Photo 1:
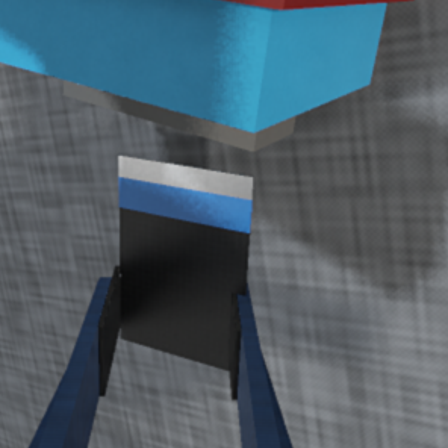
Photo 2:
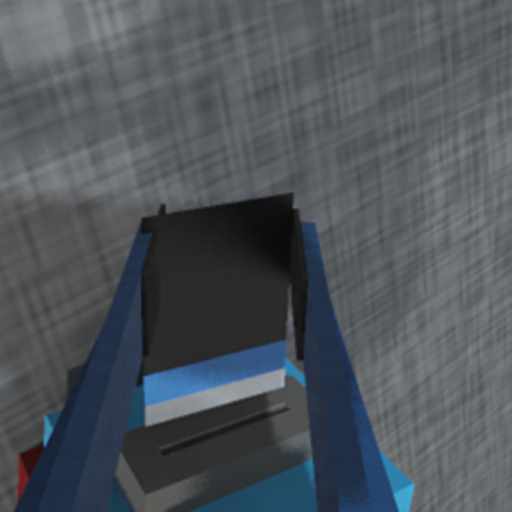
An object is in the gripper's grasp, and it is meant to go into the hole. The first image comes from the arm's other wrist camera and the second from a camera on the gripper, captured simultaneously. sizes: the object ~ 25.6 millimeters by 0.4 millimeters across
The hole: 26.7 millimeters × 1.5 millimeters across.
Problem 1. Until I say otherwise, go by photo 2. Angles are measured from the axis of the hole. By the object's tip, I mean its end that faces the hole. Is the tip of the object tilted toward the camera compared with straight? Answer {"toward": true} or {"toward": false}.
{"toward": false}

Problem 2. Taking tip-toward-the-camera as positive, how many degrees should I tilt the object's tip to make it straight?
3 degrees

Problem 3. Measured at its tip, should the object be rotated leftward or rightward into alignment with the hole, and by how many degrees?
Leftward, 4°

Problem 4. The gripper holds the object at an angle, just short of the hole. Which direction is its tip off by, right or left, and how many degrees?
Right, 4 degrees

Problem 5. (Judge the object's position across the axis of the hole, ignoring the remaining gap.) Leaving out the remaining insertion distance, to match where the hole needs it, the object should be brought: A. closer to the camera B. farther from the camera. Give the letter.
B

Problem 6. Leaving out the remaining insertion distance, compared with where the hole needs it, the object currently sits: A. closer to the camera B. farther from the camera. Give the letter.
A

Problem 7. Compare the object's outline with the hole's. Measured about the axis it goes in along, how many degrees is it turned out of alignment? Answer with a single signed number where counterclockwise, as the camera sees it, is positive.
-9 degrees

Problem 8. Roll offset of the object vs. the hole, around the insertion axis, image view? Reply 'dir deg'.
cw 9

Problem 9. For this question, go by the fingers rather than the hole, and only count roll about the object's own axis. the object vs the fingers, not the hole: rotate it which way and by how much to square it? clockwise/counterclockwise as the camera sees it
clockwise, 24°

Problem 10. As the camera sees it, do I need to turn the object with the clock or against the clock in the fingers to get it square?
with

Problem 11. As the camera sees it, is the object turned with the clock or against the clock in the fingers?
against

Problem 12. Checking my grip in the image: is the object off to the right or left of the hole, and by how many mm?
Left, 2.4 mm

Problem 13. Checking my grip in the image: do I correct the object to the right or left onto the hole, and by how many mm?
Right, 2.4 mm

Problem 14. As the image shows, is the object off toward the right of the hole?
No
